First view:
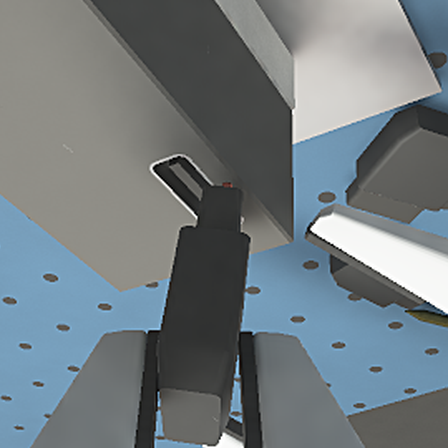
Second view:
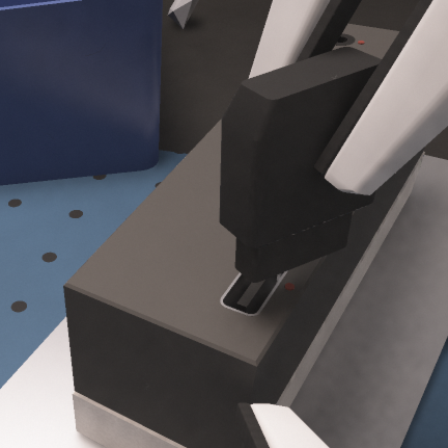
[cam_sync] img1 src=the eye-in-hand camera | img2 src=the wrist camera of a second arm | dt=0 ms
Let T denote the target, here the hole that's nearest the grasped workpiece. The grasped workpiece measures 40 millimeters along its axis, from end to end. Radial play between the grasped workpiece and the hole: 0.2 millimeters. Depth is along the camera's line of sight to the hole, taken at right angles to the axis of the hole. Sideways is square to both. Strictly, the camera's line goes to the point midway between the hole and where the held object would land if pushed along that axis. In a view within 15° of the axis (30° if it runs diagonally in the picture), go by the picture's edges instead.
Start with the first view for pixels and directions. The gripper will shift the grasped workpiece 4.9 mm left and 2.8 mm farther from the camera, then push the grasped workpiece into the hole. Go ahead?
No. Swing the grasped workpiece's back end 5° right, pivoting on its tip. Roll it 32° counterclockwise, as seen from its back end. Then make that move, and slide it straight in.
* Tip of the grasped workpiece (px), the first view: (221, 223)
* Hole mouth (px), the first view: (198, 195)
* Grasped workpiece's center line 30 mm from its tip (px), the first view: (198, 365)
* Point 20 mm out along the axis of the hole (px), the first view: (191, 278)
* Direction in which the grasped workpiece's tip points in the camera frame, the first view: [0.15, -0.81, 0.57]
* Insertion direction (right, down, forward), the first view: [0.07, -0.80, 0.59]
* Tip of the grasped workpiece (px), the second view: (290, 256)
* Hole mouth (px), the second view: (260, 277)
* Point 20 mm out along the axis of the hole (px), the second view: (273, 203)
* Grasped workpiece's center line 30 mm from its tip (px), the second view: (305, 123)
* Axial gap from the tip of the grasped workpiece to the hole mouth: 8.7 mm
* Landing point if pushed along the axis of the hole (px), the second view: (284, 286)
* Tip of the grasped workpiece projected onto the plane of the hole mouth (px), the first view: (223, 188)
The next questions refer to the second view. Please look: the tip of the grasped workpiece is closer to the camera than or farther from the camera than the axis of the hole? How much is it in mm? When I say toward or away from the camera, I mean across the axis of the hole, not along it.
Closer, 1.9 mm
